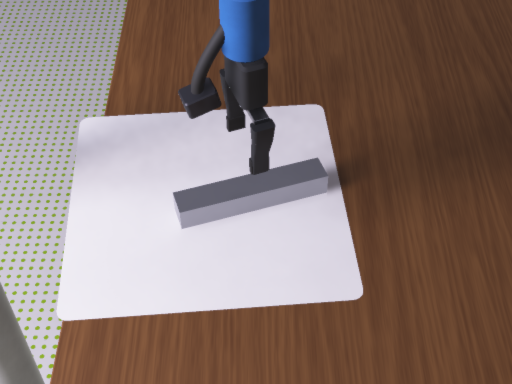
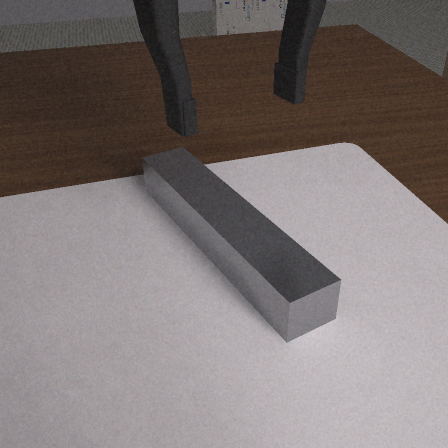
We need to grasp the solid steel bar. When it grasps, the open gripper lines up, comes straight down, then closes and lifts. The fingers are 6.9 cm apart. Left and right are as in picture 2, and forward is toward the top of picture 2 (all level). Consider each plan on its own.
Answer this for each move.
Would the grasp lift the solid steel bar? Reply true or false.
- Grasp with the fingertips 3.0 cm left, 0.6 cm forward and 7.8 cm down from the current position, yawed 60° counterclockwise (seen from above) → false
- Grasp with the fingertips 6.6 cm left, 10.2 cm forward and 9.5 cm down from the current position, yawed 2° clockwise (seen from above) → false
